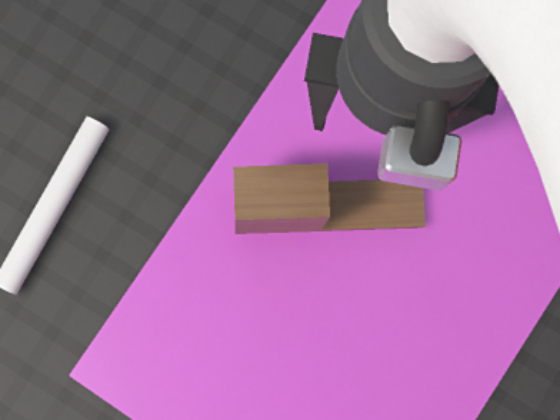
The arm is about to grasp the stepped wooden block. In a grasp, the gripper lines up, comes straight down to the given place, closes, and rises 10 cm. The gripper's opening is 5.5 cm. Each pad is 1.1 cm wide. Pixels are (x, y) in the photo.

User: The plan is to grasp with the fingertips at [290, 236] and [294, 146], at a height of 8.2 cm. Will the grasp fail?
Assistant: Yes
